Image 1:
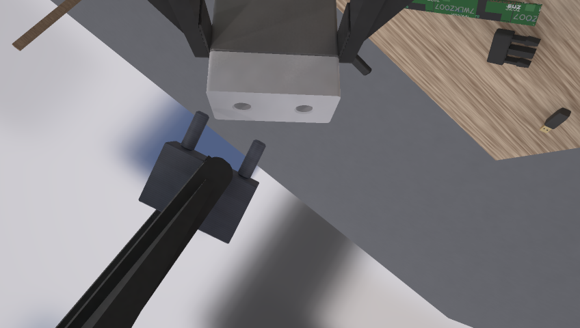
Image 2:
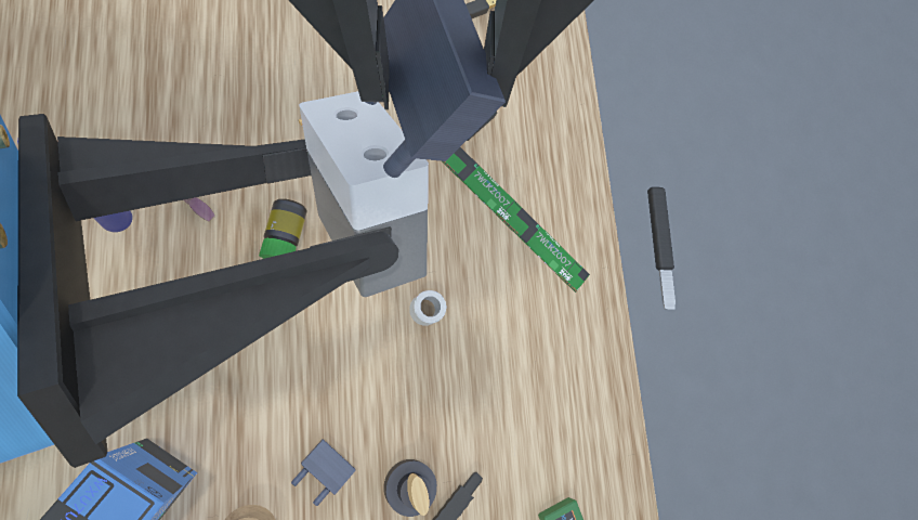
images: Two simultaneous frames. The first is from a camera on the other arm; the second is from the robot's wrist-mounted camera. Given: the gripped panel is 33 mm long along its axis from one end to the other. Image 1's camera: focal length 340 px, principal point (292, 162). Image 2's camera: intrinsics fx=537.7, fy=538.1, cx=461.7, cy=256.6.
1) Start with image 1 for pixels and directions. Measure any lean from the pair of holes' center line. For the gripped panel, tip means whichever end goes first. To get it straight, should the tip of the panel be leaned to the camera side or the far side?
Lean it 26° to the far side.
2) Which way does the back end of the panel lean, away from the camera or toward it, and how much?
Away from the camera, 26 degrees.
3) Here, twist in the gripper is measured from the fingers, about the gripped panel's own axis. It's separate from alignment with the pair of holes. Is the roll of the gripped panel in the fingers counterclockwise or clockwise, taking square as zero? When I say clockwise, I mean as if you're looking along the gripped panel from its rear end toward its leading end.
counterclockwise
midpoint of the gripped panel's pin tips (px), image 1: (232, 127)
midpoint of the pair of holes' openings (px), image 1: (273, 108)
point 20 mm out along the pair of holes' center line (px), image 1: (272, 167)
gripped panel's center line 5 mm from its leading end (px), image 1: (225, 141)
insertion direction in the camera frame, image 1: [0.00, -0.96, 0.29]
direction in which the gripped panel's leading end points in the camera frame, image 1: [0.45, -0.89, -0.09]
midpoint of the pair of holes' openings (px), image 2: (360, 132)
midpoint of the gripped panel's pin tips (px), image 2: (378, 133)
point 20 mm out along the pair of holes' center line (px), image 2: (353, 56)
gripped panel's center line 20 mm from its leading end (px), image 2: (425, 76)
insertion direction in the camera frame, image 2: [-0.06, 0.71, 0.70]
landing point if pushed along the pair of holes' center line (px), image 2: (380, 159)
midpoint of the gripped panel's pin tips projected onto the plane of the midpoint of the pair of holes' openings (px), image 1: (233, 107)
